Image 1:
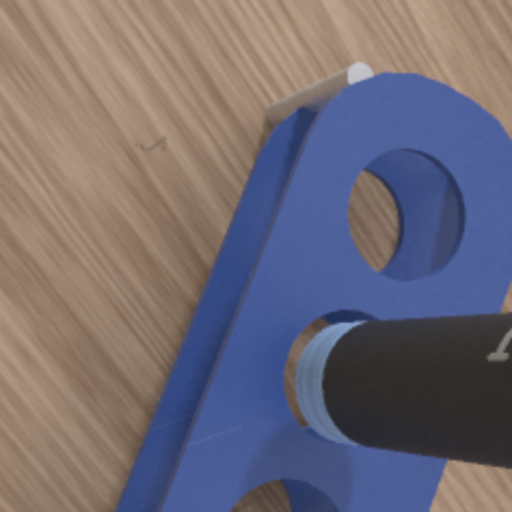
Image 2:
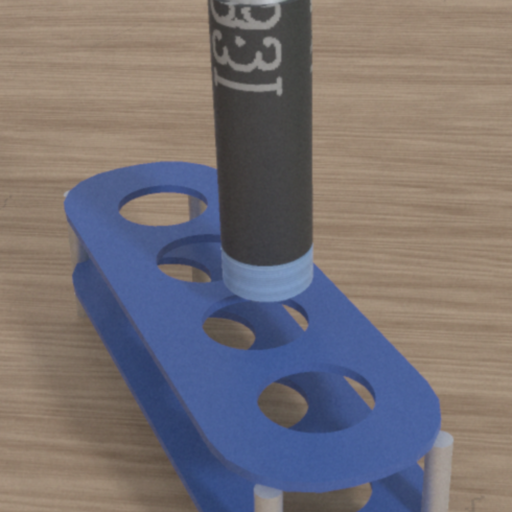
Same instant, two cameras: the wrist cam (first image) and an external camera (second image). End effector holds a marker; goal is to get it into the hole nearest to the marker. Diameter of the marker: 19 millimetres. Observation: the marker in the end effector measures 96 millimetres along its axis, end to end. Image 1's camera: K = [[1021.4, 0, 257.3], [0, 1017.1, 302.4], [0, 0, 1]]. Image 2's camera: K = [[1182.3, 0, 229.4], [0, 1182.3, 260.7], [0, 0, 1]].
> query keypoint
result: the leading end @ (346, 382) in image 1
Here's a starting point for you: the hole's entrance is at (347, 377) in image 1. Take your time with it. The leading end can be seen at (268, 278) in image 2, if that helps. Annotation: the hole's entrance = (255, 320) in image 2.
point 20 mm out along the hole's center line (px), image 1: (406, 387)
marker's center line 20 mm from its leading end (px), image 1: (417, 385)
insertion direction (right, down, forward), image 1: [-0.36, 0.00, 0.93]
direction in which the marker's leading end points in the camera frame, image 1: [-0.42, 0.05, 0.91]
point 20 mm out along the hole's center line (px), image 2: (252, 237)
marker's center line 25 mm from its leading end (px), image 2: (264, 175)
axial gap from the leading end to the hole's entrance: 8 mm
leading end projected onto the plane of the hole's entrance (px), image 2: (268, 312)
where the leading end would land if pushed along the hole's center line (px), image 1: (323, 379)
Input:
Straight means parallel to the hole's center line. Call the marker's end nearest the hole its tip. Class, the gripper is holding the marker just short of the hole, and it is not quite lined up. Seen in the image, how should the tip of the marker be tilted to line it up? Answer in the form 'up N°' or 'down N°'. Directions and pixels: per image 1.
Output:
up 3°
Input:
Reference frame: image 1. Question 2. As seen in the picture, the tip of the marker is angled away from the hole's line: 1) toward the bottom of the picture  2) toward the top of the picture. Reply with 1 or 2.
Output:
1
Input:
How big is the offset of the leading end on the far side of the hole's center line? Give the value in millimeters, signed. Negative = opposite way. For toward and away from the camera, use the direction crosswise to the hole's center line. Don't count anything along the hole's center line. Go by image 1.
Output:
-4
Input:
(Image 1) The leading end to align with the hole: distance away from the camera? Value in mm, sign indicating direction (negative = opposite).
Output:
4
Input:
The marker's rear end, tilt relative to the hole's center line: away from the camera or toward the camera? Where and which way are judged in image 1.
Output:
away
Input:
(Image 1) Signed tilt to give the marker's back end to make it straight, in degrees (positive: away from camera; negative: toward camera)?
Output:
-3°
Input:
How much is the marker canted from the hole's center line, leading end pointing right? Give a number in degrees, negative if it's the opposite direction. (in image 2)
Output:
1
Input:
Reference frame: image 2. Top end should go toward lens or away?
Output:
away
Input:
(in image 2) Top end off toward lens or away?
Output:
toward
